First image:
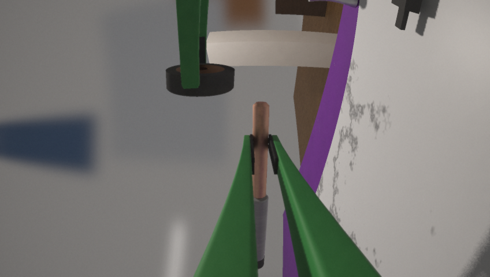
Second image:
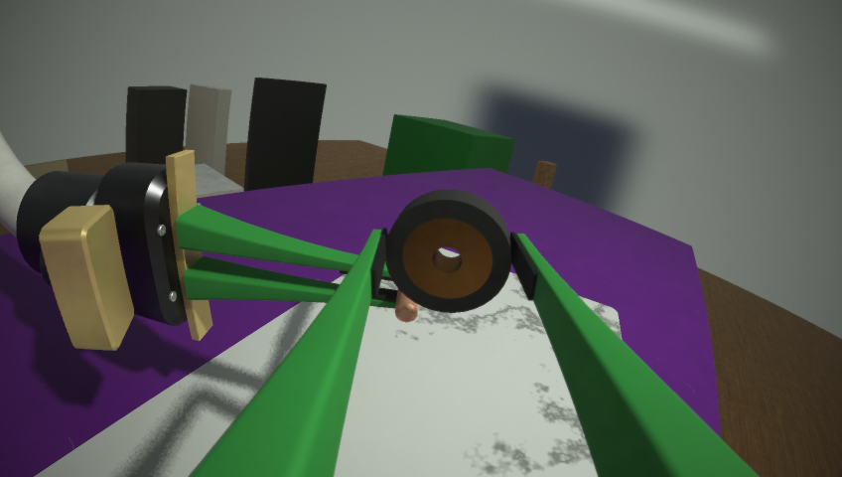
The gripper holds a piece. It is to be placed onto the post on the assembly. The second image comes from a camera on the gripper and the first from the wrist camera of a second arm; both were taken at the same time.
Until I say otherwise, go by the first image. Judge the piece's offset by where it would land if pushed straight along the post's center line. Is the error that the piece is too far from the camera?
Yes
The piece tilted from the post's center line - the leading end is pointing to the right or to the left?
left
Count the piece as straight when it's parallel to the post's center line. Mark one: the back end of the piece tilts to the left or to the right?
right
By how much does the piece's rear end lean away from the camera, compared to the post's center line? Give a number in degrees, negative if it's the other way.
-10
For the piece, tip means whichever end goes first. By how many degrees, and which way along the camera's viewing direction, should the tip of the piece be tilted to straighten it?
10° toward the camera
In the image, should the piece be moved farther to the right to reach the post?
Yes
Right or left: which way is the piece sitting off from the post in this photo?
left
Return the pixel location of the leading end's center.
(200, 86)
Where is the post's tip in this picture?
(261, 102)
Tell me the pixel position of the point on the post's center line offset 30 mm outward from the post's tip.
(261, 44)
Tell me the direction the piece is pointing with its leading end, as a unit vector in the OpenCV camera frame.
[-0.07, 0.88, 0.47]
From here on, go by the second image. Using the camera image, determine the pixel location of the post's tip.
(406, 315)
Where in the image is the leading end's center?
(450, 245)
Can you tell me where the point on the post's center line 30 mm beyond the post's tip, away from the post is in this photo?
(403, 368)
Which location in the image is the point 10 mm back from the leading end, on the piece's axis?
(447, 259)
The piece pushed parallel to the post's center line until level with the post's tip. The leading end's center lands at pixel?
(449, 236)
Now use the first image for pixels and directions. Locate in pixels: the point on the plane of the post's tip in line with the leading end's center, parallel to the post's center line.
(200, 99)
